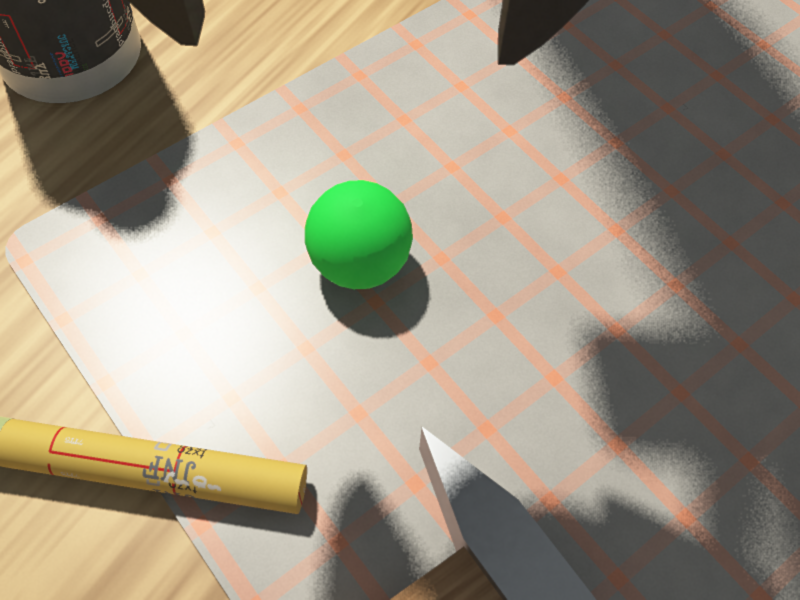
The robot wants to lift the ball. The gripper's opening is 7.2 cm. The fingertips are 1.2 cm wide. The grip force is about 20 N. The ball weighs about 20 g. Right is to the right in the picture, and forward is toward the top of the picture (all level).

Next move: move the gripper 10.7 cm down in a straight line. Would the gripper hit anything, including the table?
No.
